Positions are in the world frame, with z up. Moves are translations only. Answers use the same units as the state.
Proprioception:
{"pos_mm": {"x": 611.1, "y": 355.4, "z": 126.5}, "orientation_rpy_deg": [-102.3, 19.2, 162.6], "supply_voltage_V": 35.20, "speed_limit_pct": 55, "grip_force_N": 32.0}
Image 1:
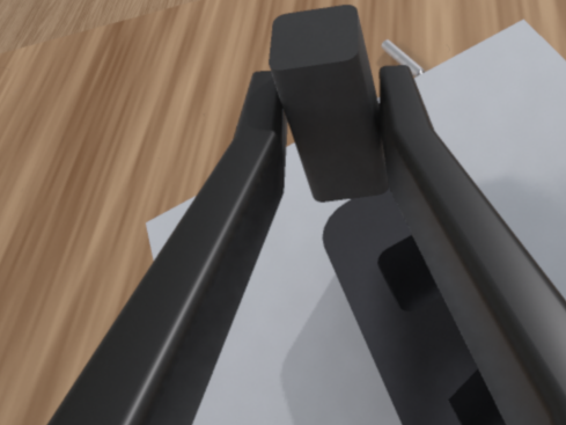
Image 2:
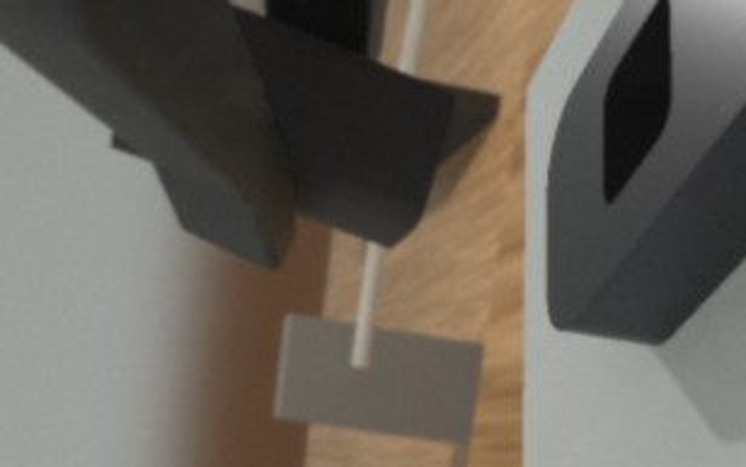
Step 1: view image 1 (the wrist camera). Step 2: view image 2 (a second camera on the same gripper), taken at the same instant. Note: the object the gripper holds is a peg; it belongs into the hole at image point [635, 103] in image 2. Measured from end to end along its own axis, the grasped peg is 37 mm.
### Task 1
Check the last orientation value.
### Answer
[-102.3, 19.2, 162.6]

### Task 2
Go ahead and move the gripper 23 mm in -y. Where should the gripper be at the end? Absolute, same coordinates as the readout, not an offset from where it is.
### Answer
{"x": 611.1, "y": 332.4, "z": 126.5}
